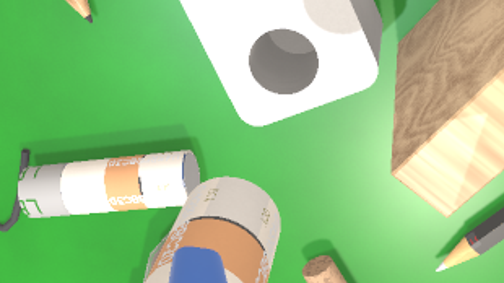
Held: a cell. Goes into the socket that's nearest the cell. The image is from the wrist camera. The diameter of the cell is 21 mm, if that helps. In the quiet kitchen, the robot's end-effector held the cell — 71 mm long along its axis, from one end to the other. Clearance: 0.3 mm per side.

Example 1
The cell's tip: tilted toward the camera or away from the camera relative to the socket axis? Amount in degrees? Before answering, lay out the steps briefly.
If it were straight, the cell would be seen about 35° from end-on
It's seen about 32° from end-on
Its rear end leans 35 - 32 = 3° toward the camera, so its tip points away from the camera
Answer: away, 3°
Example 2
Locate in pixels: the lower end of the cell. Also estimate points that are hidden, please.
[231, 220]
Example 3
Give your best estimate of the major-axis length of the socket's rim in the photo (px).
70 px
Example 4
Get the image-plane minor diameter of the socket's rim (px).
65 px
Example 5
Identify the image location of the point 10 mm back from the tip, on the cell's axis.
[222, 245]
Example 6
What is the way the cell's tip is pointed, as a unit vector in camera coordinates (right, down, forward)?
[0.21, -0.42, 0.88]
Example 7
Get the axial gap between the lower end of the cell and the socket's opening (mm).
89.2 mm
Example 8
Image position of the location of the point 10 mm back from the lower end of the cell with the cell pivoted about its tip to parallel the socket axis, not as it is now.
[221, 247]
